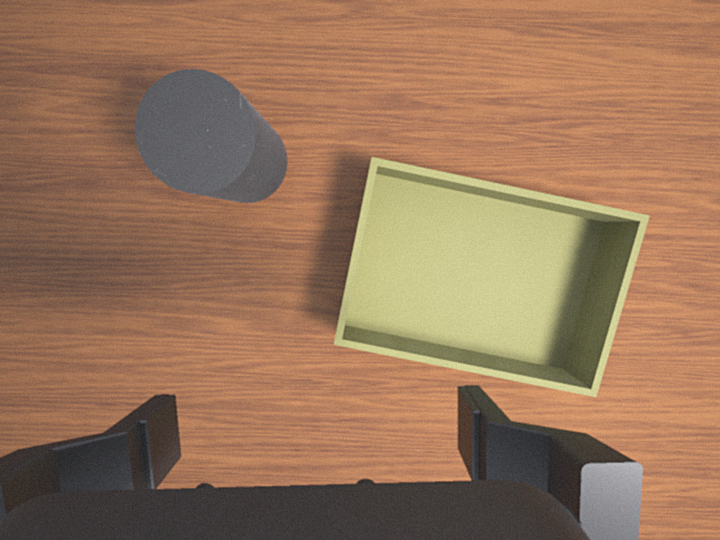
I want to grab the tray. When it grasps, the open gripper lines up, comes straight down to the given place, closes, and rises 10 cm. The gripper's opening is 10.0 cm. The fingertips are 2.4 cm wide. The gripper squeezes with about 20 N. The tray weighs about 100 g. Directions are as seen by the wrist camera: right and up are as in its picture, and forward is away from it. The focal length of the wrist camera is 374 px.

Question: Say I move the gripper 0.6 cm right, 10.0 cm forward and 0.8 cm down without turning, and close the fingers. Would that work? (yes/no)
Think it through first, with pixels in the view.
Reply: Open fingertips: [266, 372] and [425, 367]
Their height above the table: 1.9 cm
Way in: a finger hits the tray at [432, 358].
Answer: no
